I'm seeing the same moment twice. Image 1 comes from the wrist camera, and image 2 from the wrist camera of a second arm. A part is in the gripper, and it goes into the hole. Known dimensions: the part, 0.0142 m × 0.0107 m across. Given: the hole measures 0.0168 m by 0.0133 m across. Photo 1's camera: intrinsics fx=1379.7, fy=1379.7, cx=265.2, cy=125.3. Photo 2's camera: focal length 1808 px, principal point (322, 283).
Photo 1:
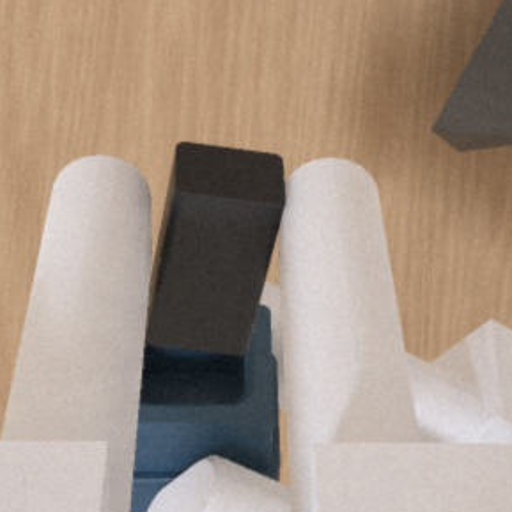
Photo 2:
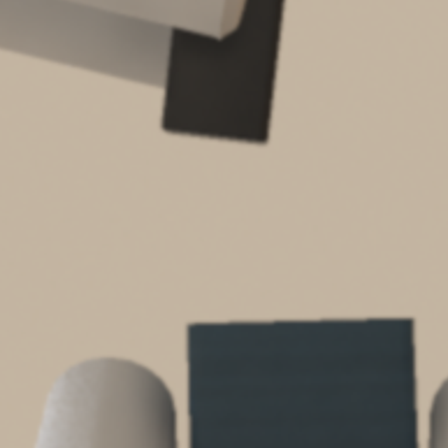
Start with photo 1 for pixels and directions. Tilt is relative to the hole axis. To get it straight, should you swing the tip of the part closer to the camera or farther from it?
farther
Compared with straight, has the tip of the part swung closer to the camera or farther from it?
closer
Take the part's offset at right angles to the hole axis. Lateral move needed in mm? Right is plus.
-1.0 mm
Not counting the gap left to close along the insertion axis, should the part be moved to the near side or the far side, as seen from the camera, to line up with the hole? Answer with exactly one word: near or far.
far
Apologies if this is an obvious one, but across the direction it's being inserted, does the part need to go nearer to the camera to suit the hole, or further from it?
further
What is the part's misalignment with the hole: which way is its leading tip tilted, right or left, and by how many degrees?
Left, 10 degrees
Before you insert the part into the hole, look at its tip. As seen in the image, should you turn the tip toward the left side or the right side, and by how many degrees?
The right side, 10 degrees
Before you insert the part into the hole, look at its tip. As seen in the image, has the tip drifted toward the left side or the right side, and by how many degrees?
The left side, 10 degrees
